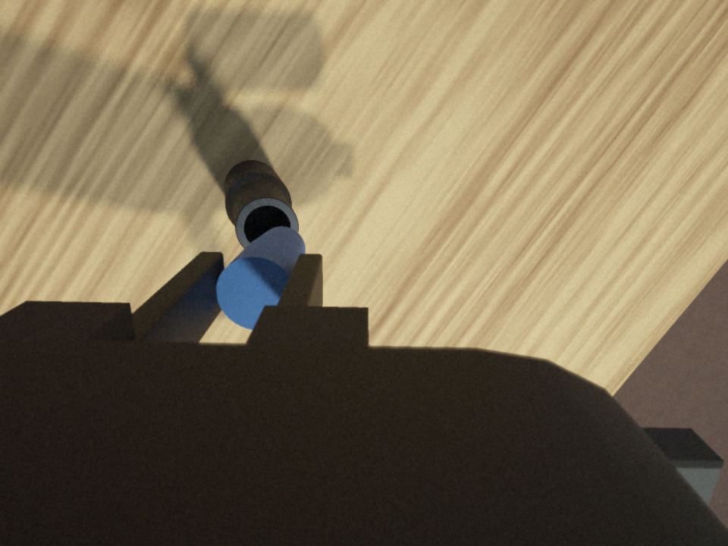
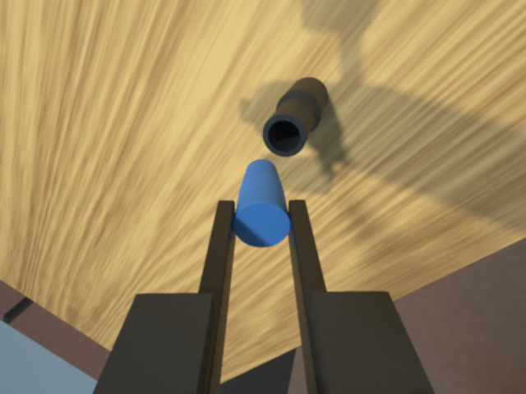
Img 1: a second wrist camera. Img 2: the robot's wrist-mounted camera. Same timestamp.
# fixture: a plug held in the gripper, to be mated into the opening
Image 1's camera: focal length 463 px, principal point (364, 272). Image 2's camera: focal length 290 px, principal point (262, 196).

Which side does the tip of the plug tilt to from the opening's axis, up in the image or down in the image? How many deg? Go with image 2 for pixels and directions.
0°
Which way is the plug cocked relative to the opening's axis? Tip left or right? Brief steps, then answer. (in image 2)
Tip at (261, 173)
30 mm back along its center line: (261, 213)
If it were straight, that would be at (238, 210)
The difference has a component of 22.9 px right
At about 2.69 px/mm, that's 22.9 / 2.69 = 8.5 mm
Its tail end leans asin(8.5 / 30) = 16° that way, so its tip points left
So: left
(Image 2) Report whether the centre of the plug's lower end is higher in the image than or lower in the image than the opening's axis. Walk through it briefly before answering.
Tip at (261, 173), opening at (283, 136)
Gap along the axis ≈ 38.4 mm
Pushed straight in, it lands at (281, 142)
Its miss has a component of 6.0 px down in the image
Scale that way ≈ 1.74 px/mm
Offset = 6.0 / 1.74 = 3.4 mm
So: lower
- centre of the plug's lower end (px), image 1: (283, 248)
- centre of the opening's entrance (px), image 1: (267, 228)
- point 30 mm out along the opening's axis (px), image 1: (276, 251)
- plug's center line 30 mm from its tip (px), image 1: (263, 283)
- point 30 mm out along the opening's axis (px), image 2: (269, 159)
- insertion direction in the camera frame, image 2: [0.28, -0.51, 0.81]
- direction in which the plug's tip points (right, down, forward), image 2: [-0.01, -0.54, 0.84]
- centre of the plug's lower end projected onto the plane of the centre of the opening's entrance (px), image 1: (271, 219)
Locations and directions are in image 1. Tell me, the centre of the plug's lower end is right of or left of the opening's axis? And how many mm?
right, 1.5 mm
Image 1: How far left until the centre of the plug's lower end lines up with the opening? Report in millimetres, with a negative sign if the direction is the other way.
1.5
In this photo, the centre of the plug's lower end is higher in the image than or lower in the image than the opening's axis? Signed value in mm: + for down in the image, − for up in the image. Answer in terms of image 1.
-3.4
